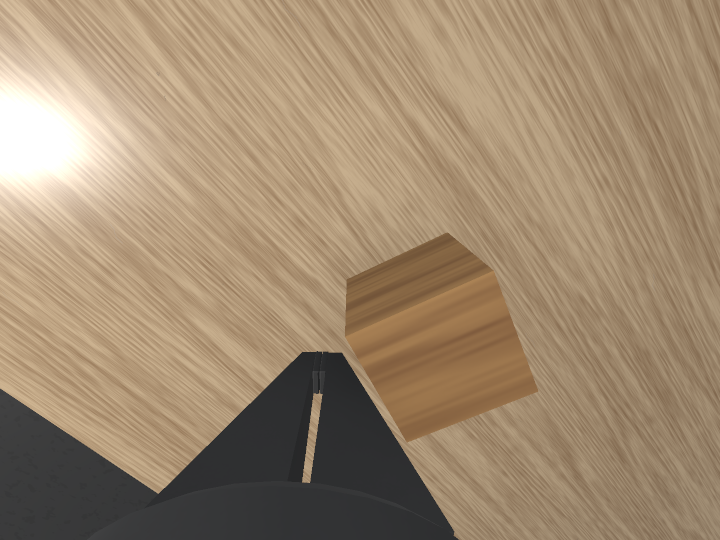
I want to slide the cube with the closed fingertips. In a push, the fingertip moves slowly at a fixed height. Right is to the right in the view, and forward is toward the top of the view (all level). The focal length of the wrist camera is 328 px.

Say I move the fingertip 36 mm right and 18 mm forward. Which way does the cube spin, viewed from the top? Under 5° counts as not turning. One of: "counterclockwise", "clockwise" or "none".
none
